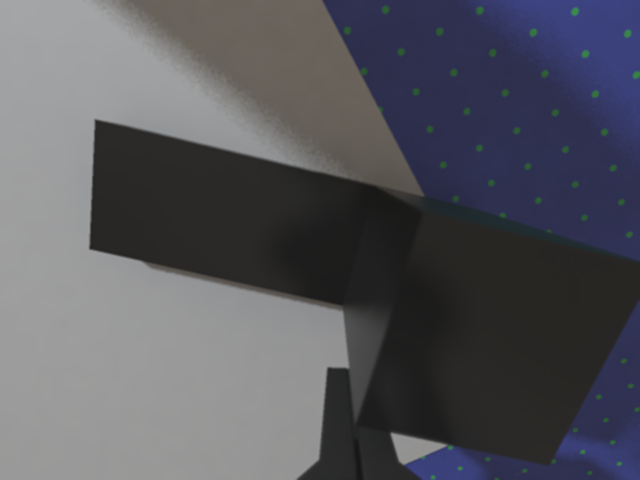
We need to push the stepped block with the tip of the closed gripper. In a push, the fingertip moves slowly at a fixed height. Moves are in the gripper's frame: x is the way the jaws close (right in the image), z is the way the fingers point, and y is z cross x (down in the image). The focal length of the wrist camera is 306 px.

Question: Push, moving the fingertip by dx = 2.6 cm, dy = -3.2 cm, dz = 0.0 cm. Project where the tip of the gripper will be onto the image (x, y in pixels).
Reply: (429, 313)

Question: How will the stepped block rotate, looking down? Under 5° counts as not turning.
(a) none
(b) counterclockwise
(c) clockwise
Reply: b
